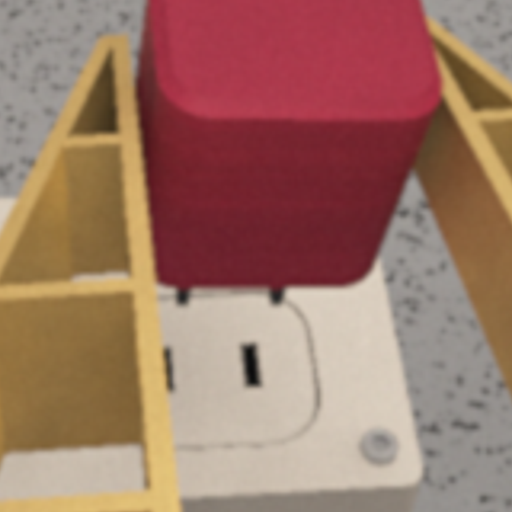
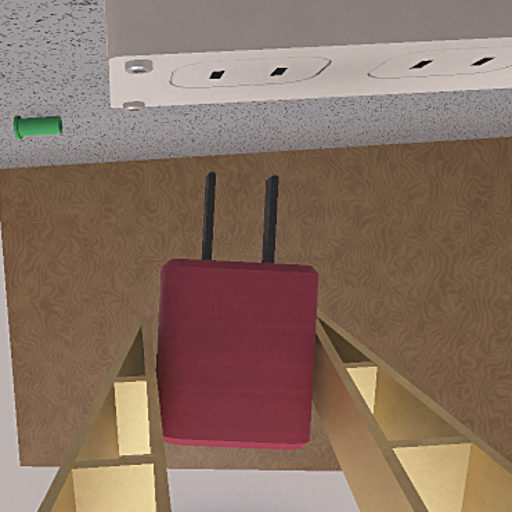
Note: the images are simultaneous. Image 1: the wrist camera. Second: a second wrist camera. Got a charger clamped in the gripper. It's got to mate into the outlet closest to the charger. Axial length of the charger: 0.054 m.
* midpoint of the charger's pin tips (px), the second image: x=241, y=175
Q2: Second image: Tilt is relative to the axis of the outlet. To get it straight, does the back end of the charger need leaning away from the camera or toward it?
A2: Away from the camera
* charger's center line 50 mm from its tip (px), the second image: x=229, y=417
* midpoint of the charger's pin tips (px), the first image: x=226, y=286
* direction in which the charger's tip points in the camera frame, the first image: [-0.09, 0.68, 0.73]
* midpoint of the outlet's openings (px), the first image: x=207, y=367
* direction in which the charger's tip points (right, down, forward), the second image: [0.05, -1.00, -0.02]
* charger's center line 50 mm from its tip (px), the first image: x=288, y=45
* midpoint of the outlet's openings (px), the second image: x=247, y=73
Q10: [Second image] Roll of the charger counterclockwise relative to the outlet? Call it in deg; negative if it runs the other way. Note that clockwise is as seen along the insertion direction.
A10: +1
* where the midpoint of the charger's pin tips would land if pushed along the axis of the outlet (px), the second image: x=236, y=74
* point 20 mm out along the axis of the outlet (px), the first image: x=209, y=290
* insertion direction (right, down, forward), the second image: [-0.06, -1.00, -0.07]
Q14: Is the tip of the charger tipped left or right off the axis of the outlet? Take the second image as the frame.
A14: right
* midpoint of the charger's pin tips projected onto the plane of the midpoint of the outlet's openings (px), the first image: x=222, y=365
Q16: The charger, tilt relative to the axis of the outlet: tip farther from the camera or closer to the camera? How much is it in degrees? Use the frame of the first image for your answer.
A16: farther, 2 degrees
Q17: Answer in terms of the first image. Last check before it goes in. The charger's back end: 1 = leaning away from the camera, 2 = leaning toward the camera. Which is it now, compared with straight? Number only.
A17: 2
